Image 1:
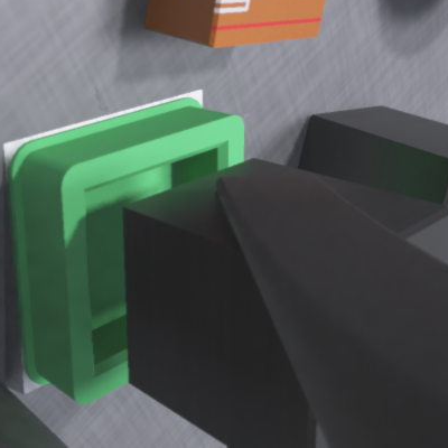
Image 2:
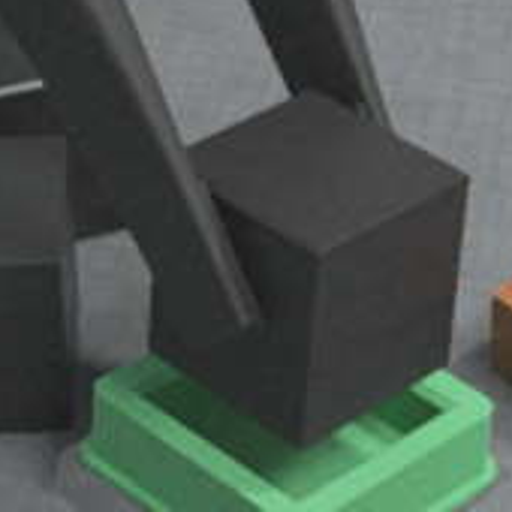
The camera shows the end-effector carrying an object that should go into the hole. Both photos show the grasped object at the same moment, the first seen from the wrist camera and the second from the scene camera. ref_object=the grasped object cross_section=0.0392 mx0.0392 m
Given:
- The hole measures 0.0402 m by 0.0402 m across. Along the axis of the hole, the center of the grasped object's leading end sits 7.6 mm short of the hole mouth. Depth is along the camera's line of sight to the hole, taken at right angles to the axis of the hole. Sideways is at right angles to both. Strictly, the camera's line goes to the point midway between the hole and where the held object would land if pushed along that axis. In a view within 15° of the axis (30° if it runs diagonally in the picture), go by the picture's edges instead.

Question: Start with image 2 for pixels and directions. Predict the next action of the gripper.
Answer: It's lined up and straight, so guide it straight in.
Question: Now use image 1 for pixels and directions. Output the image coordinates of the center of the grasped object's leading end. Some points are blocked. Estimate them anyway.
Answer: (189, 265)
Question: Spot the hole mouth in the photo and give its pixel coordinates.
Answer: (163, 255)
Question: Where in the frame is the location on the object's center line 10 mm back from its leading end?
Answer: (227, 281)
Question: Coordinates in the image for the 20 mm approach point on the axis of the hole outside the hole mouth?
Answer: (236, 286)
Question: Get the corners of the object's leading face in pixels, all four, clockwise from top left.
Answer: (122, 208), (247, 162), (244, 312), (128, 375)
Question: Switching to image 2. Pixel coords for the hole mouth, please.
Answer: (293, 396)
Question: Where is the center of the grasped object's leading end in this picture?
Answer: (297, 362)
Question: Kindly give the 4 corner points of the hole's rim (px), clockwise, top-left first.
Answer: (140, 389), (291, 307), (446, 403), (296, 495)
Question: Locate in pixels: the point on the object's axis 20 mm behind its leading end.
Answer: (305, 270)
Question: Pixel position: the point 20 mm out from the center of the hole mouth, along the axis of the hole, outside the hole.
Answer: (301, 306)
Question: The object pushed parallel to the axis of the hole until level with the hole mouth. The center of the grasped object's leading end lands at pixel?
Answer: (295, 396)
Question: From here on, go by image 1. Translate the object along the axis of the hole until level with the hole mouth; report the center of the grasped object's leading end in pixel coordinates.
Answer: (163, 254)
